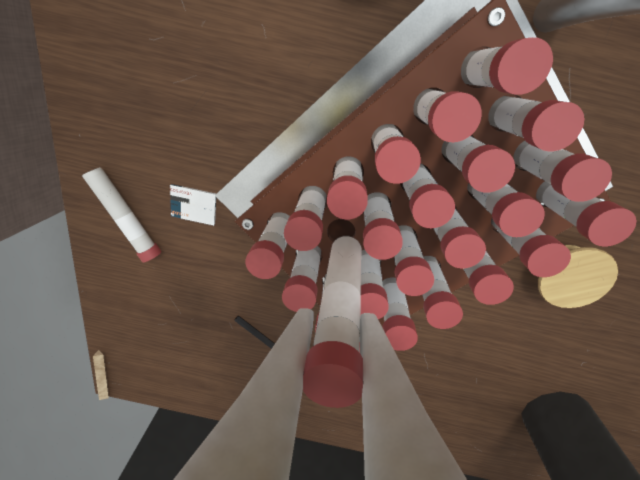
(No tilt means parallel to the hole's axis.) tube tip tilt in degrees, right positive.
2
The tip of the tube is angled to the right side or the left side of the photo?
It is angled to the right side.
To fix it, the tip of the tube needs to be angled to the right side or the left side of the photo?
It needs to be angled to the left side.
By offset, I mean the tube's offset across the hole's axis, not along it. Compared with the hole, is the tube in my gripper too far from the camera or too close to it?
It's too close to the camera.
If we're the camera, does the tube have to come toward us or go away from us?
away from us
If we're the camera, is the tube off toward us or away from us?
toward us
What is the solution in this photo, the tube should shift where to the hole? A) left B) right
A
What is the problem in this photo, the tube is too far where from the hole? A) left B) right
B
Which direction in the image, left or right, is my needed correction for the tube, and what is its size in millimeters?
Left, 2.9 mm
